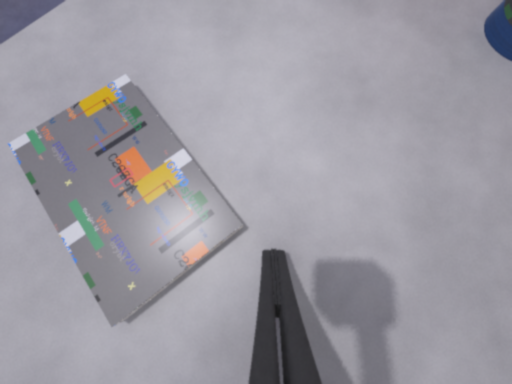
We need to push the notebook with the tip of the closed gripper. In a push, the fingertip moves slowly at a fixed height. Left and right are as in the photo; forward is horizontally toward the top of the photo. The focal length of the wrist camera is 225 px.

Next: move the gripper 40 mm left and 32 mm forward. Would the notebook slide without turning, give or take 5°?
No
